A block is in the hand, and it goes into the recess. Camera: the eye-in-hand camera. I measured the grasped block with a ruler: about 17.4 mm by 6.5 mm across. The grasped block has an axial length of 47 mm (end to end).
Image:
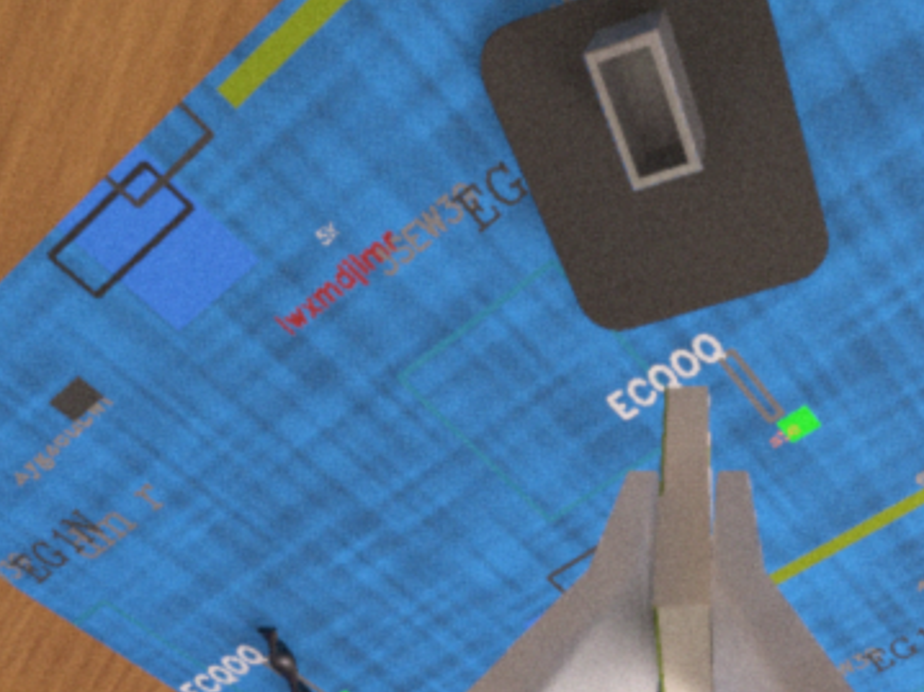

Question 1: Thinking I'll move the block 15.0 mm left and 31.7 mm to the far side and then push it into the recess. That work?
No. That move goes the wrong way. Tilt the block's tail end 3 deg to the near side, pivoting on its leading end. Roll it 17 deg counterclockwise, as seen from its tail end. Shift the block 15.0 mm left and 31.7 mm to the near side. Then push it straight in.

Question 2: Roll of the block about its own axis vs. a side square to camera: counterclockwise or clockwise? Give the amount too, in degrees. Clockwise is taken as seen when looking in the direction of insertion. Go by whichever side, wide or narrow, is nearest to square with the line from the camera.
counterclockwise, 3 deg

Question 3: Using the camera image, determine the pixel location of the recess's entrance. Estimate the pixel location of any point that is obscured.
[644, 114]

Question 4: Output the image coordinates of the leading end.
[688, 434]

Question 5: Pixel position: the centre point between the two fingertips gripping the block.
[690, 546]

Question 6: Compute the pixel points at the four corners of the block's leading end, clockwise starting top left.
[664, 385], [708, 384], [711, 478], [671, 479]

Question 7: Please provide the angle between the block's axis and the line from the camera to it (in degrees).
34 deg

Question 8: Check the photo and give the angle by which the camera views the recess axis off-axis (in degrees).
14 deg

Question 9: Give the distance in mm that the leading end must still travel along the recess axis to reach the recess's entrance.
Unclear from nearly end-on: probably 48 to 68 mm. A side view would settle it.

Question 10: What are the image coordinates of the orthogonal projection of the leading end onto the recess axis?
[614, 215]

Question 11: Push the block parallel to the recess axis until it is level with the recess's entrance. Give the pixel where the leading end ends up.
[698, 292]

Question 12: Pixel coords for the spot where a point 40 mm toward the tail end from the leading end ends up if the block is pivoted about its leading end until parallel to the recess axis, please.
[677, 605]
